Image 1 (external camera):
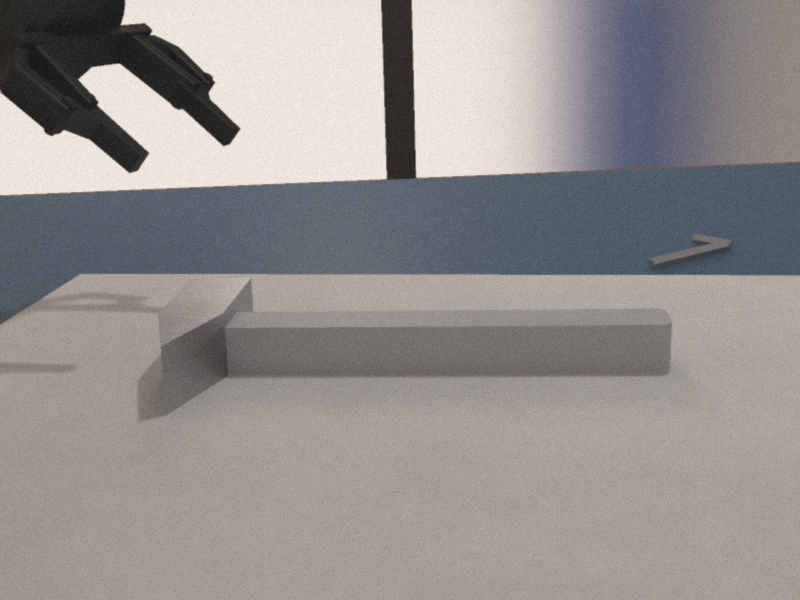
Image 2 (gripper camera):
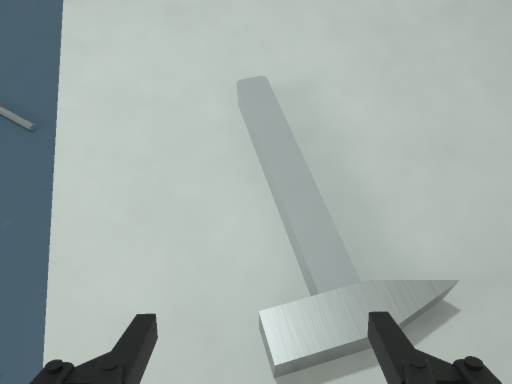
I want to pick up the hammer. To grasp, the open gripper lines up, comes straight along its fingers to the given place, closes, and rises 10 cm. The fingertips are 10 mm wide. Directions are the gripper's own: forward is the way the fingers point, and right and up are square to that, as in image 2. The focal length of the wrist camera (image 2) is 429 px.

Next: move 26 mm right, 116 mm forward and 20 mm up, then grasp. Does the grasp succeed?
No

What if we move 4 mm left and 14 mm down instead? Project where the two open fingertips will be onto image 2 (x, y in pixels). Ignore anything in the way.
(149, 360) and (355, 359)

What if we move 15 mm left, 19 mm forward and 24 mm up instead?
(125, 241) and (319, 239)
